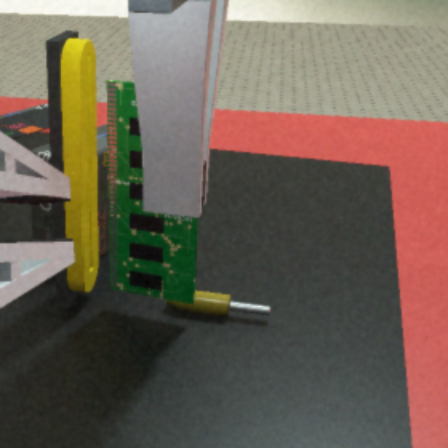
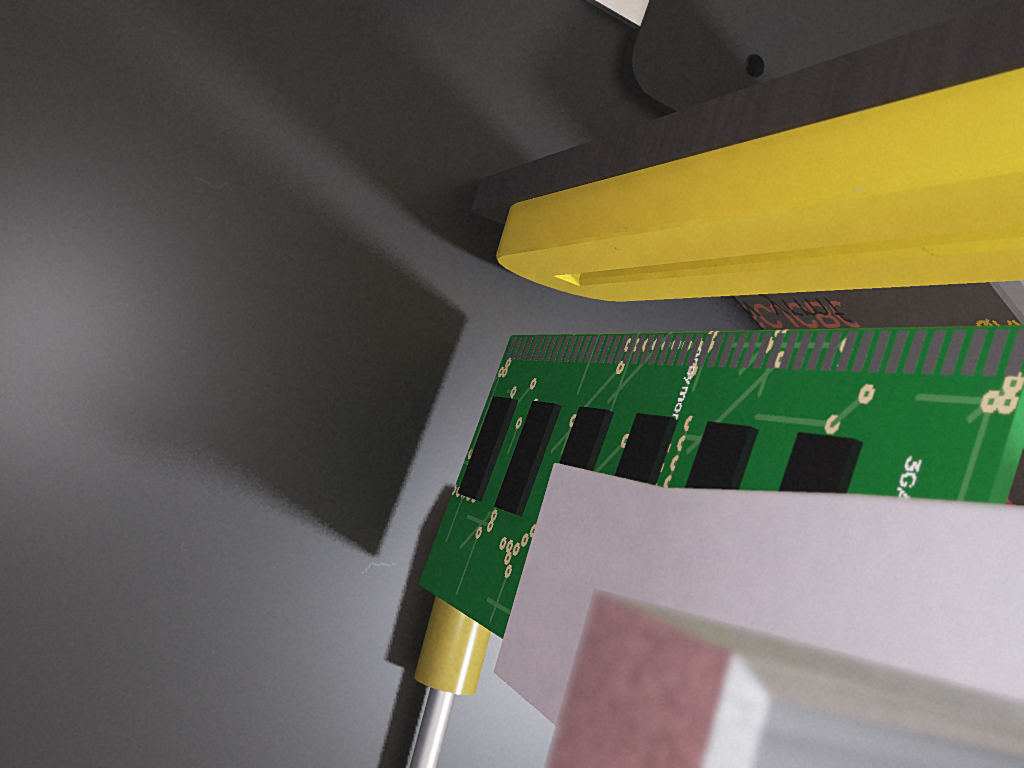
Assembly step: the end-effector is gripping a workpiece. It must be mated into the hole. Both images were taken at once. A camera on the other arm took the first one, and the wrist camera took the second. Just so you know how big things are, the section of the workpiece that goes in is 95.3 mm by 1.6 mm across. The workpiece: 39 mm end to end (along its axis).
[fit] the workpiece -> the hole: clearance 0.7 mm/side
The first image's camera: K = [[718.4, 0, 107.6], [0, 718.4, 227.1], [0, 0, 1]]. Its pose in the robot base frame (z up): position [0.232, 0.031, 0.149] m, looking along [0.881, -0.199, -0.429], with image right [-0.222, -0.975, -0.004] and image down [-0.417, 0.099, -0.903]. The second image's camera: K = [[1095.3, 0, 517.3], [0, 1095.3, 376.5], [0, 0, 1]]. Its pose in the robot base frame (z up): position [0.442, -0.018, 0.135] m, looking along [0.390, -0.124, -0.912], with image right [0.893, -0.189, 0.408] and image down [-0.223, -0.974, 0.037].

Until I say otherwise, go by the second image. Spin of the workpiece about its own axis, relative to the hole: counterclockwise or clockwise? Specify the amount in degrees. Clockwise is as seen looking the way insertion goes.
counterclockwise, 1°
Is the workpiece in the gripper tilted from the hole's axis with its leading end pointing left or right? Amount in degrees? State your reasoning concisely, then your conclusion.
Leading end at (685, 333)
10 mm back along its center line: (655, 419)
If it were straight, that would be at (660, 421)
The difference has a component of 5.4 px left
At about 9.28 px/mm, that's 5.4 / 9.28 = 0.6 mm
Its tail end leans asin(0.6 / 10) = 3° that way, so its leading end points right
Answer: right, 3°
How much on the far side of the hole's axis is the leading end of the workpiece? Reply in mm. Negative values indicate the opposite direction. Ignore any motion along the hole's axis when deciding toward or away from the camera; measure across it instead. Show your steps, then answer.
The second image: leading end at (685, 333), hole at (775, 260)
The first image: leading end at (108, 191), hole at (90, 169)
Let g be the gap along the axis, d the offset away from the second image's camera, and s the offset to the right in the second image
s ≈ -7.1 mm
In the second image it looks 10.0 mm out along the axis: 0.97 g + 0.25 d + 0.01 s = 10.0
In the first image it looks 8.2 mm across the axis (down is positive): 0.57 d - 0.82 s = 8.2
Solving: g = 9.3 mm, d = 4.2 mm
Answer: 4.2
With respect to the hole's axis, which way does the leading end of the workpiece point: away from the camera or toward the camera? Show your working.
If it were straight, the workpiece would be seen about 80° from end-on
It's seen about 78° from end-on
Its tail end leans 80 - 78 = 2° toward the camera, so its leading end points away from the camera
Answer: away
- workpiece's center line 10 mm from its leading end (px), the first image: (131, 194)
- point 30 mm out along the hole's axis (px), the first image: (158, 177)
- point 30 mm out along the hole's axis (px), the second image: (698, 536)
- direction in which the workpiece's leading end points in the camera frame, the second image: [0.34, -0.93, 0.12]
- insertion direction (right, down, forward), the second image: [0.28, -0.96, 0.09]
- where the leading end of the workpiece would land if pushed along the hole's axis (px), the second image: (708, 253)
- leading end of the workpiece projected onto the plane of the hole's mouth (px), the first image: (88, 188)
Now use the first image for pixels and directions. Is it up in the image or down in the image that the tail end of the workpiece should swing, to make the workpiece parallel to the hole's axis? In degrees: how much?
up, 1°
